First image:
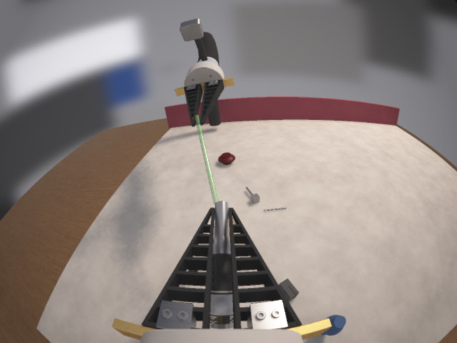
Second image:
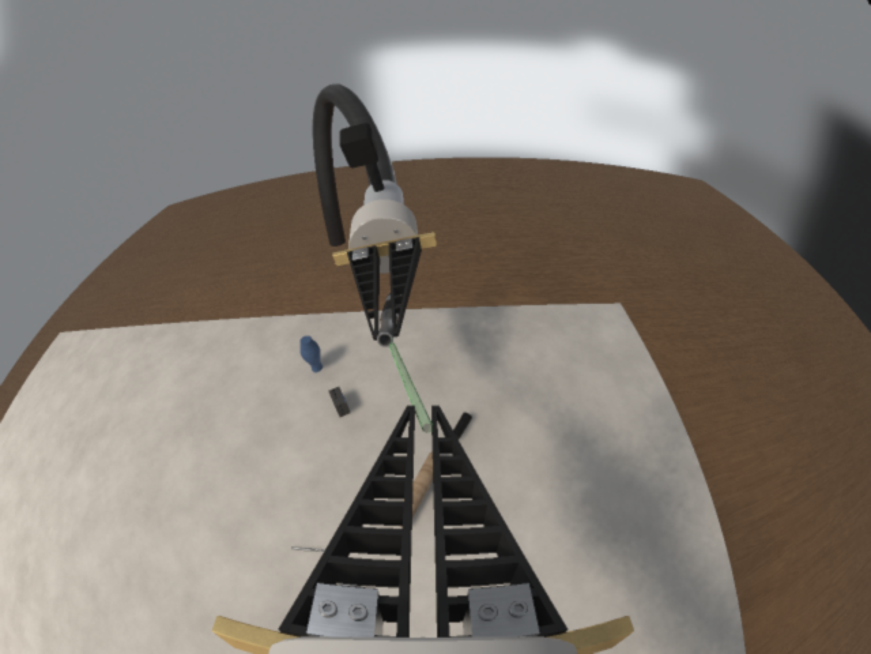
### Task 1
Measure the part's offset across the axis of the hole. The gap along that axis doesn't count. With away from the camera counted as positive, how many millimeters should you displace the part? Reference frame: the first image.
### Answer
-4.8 mm

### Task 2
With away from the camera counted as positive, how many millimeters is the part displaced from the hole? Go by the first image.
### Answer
4.8 mm

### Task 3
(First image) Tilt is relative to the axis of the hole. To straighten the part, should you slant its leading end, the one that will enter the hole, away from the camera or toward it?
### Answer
toward

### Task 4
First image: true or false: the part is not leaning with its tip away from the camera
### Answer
false

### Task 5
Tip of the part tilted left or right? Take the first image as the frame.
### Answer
Right

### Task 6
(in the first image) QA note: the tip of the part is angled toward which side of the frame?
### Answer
Right

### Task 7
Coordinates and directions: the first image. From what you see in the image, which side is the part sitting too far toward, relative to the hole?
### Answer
The left
